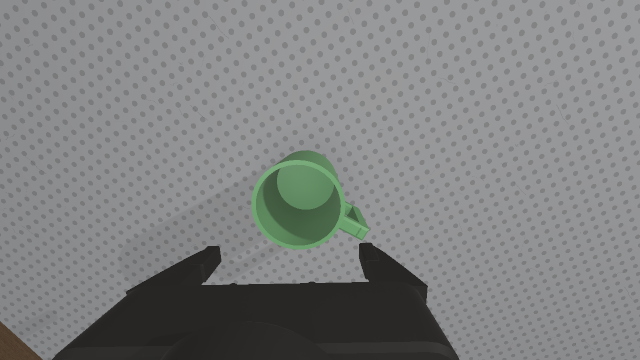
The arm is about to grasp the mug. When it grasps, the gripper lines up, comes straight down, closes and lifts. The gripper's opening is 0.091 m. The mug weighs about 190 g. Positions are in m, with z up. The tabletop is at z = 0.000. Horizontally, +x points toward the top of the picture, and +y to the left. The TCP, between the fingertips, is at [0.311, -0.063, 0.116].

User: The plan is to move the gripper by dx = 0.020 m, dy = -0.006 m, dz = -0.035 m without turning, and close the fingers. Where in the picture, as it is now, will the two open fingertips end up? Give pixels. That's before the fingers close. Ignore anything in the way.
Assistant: [245, 206] and [360, 204]

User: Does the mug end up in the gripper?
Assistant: Yes.

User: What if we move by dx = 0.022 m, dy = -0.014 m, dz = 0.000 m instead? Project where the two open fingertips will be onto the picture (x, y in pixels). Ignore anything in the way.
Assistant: [238, 222] and [381, 219]

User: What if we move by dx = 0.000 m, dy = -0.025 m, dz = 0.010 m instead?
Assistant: [253, 262] and [402, 259]
